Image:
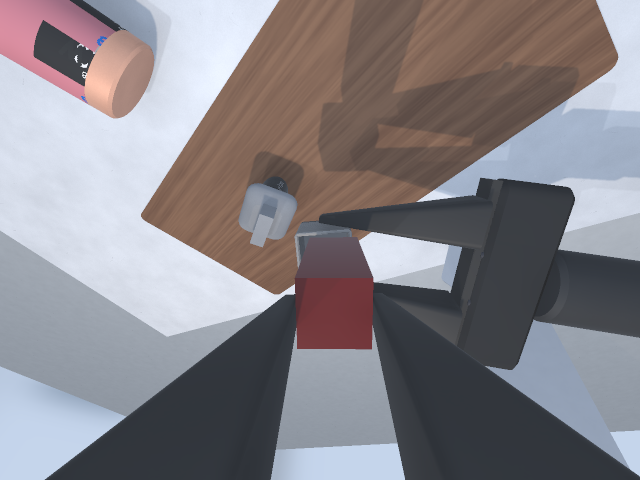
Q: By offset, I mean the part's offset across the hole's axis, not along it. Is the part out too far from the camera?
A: No
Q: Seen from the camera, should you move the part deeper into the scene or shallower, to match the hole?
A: Deeper
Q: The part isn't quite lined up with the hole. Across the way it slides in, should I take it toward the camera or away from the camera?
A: away
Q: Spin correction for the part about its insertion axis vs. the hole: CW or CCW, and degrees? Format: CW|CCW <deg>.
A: CCW 4
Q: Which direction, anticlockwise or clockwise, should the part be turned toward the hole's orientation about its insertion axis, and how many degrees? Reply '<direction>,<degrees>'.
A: anticlockwise,4
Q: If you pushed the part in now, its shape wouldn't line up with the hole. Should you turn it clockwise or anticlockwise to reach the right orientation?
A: Turn it anticlockwise.
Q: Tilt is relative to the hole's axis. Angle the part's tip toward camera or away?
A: toward
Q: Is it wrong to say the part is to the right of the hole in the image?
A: No
